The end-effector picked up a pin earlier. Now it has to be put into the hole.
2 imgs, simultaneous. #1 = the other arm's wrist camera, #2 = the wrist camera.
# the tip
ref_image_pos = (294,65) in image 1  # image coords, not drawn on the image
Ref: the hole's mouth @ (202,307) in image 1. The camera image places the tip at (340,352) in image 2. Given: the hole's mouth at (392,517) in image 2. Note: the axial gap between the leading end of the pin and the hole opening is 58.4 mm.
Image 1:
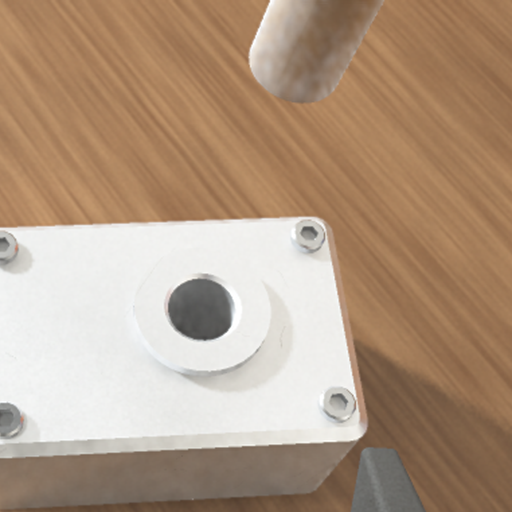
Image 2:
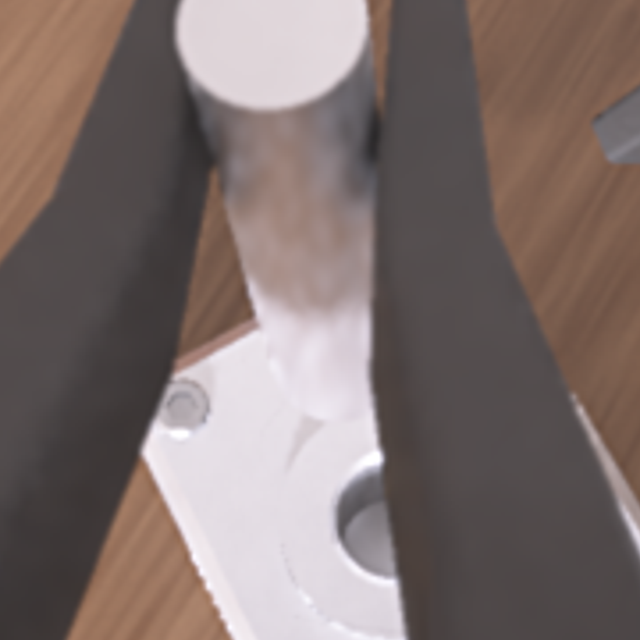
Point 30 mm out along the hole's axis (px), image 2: (392,453)
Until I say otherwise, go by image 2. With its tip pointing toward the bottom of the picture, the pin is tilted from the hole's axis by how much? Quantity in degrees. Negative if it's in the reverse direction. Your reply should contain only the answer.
+5.4
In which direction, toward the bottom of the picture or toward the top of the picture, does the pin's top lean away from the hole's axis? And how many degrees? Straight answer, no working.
5.4° up
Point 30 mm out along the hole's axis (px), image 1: (230,213)
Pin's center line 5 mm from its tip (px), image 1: (308,35)
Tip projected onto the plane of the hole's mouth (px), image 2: (353,500)
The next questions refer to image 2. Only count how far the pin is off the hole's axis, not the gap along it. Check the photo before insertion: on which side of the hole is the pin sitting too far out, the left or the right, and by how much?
The left, 4.0 mm
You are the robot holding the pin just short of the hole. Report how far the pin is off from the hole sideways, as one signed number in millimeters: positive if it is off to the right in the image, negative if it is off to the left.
-4.0 mm
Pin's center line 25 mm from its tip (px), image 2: (314,223)
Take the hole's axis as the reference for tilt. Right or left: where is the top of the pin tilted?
left
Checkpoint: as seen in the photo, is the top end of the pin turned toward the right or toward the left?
left
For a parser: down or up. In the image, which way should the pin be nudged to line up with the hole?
down
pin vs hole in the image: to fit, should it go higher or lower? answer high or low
low
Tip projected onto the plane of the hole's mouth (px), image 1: (220,292)
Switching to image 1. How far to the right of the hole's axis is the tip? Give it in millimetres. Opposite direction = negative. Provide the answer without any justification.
+2.2
